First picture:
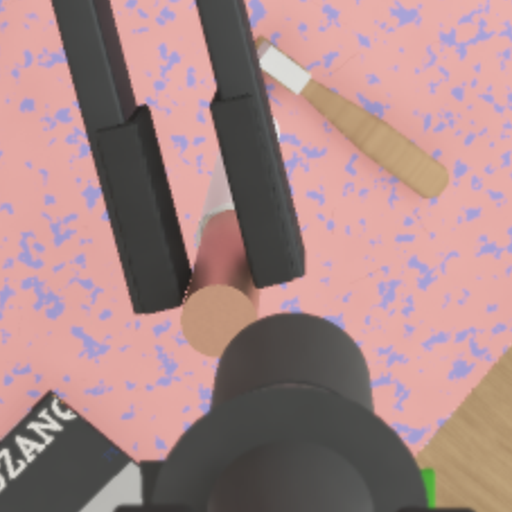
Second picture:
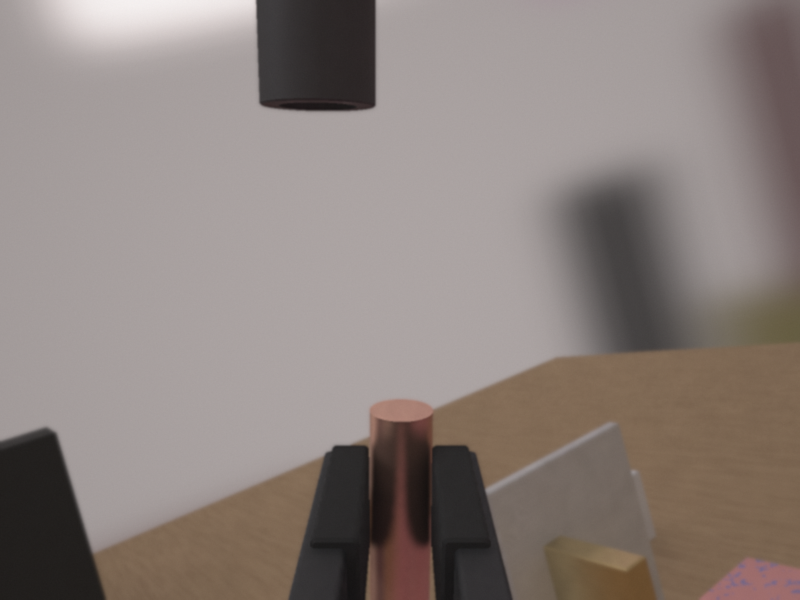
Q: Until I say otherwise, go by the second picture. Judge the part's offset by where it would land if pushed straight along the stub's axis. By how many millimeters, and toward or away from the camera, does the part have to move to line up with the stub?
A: 6.2 mm away from the camera.
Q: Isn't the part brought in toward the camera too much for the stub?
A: Yes
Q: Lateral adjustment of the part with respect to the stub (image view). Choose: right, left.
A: Right
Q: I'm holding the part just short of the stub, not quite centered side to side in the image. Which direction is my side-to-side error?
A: Leftward.
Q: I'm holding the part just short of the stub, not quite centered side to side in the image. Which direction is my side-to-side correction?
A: Rightward.
